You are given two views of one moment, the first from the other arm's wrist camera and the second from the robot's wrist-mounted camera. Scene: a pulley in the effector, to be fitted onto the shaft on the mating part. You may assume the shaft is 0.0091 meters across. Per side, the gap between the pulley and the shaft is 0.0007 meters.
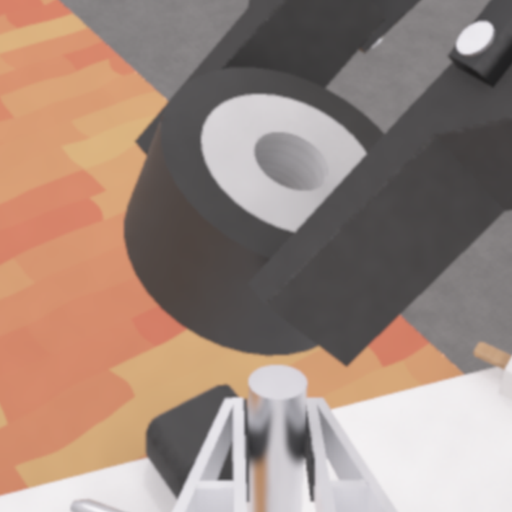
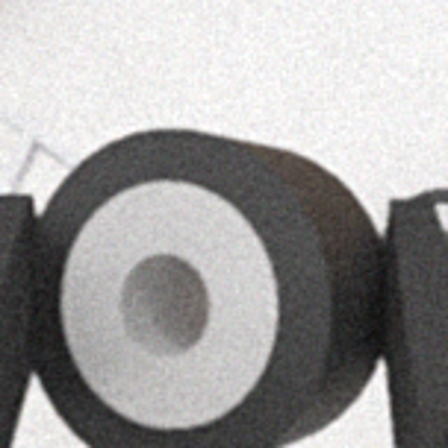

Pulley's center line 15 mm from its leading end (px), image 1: (279, 183)
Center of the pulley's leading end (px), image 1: (243, 251)
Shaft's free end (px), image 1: (277, 381)

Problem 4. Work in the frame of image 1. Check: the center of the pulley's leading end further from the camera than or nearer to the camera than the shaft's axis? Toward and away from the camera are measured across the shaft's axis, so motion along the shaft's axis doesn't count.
Nearer

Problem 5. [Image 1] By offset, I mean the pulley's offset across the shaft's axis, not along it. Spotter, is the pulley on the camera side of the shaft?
Yes
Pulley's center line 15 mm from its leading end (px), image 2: (186, 303)
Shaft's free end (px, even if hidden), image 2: (239, 355)
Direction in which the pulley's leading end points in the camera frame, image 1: [-0.33, 0.69, 0.65]

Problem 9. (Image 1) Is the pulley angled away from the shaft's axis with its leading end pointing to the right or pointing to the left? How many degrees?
Left, 19°
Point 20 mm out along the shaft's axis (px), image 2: (242, 346)
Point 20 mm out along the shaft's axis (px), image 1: (280, 267)
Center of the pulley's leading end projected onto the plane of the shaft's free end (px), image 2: (245, 315)

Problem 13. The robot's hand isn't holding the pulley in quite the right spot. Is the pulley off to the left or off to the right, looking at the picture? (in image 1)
It's off to the left.

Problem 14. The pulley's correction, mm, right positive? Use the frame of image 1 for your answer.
5.5 mm
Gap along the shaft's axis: 23.5 mm
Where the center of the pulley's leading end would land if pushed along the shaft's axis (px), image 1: (242, 387)

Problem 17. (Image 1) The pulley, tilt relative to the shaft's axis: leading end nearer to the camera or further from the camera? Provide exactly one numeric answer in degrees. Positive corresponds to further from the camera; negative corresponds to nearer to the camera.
22
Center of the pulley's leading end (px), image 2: (249, 296)

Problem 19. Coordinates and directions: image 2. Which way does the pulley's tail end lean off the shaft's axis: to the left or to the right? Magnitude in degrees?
Left, 27°
